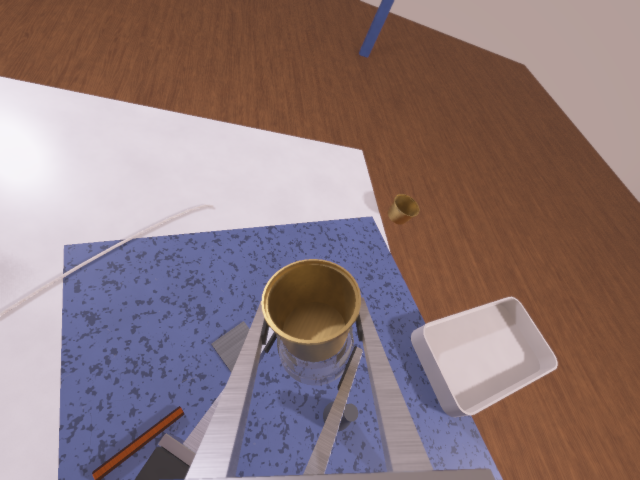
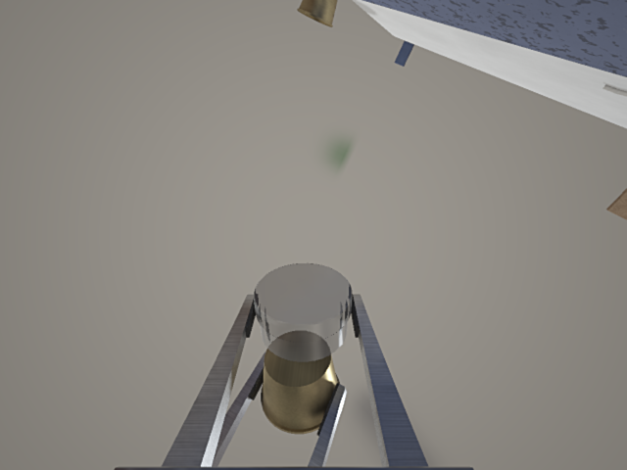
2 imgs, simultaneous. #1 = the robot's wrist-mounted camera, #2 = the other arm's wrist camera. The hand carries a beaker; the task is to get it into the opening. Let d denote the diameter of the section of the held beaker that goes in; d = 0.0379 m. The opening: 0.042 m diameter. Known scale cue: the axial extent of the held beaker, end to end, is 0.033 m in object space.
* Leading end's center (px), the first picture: x=314, y=329
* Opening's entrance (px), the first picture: x=314, y=330
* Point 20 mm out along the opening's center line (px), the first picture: x=313, y=314
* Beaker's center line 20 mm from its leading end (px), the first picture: x=312, y=310
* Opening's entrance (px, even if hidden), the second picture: x=304, y=326
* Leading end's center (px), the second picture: x=297, y=355
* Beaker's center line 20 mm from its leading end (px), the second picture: x=299, y=378
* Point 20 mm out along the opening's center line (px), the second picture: x=304, y=351
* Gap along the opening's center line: 16.2 mm
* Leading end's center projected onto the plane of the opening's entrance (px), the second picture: x=296, y=334
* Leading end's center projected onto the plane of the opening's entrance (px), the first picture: x=315, y=341
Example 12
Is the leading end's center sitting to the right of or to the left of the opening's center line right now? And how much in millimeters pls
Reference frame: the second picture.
4.2 mm left
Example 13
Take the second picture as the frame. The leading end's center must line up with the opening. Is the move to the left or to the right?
Right
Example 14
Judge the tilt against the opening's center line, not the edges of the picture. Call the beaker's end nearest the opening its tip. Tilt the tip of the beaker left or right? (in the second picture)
Right
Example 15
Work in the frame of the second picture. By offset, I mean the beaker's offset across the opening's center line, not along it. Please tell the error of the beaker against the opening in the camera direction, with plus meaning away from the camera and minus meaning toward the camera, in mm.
-6.1 mm
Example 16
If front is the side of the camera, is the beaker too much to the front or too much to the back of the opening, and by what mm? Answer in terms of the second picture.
Too much to the front, 6.1 mm.
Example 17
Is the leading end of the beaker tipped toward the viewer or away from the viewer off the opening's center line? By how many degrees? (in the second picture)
2° toward
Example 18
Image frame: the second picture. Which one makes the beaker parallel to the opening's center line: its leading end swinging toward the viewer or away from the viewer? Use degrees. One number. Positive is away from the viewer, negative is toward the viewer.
2
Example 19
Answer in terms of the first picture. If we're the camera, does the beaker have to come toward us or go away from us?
away from us
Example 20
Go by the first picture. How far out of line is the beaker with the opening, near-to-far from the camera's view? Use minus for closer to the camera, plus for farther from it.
-7.4 mm
